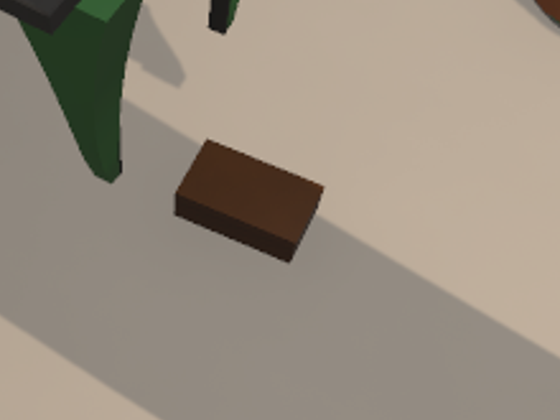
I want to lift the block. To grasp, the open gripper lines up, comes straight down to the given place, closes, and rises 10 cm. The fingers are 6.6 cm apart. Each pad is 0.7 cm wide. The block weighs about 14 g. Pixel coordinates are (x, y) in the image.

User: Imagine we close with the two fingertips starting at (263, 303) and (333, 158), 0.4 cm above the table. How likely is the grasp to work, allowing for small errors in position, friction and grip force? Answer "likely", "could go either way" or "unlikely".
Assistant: likely
